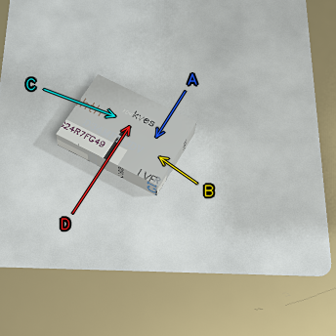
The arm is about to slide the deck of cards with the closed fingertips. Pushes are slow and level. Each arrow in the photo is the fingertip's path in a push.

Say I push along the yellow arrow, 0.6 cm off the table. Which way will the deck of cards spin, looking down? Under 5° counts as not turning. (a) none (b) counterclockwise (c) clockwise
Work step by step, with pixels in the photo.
The push goes from (197, 183) to (159, 157).
In the photo, it goes mostly left.
The center of mass is at (126, 133).
The push's line passes through the center of mass.
Pushing left, through the center of mass, slides it with almost no turn.
Answer: a
